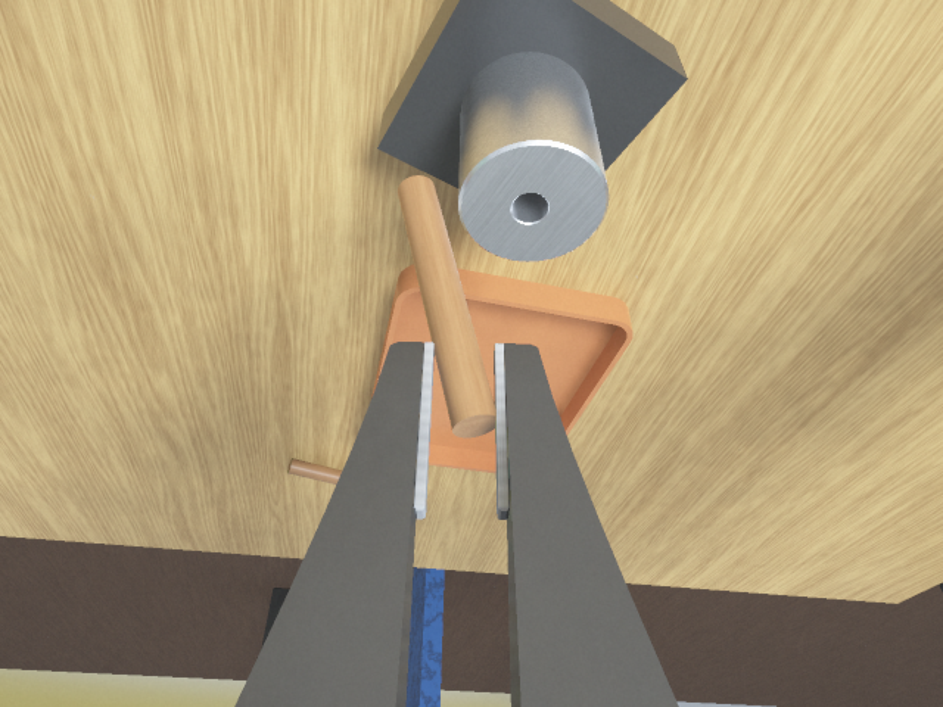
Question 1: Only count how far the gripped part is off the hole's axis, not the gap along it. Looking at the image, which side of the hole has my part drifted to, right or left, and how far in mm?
Left, 28.0 mm

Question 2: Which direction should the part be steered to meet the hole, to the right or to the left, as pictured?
It should be steered to the right.

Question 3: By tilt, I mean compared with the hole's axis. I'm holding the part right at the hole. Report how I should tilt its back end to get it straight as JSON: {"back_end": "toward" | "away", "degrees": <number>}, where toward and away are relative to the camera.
{"back_end": "toward", "degrees": 6.0}

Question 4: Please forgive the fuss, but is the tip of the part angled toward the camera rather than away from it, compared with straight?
Yes

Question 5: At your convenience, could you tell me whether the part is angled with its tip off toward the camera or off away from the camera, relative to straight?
Toward

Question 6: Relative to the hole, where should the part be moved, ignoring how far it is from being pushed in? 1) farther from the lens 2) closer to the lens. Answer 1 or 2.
1

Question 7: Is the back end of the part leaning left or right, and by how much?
Right, 12.9°
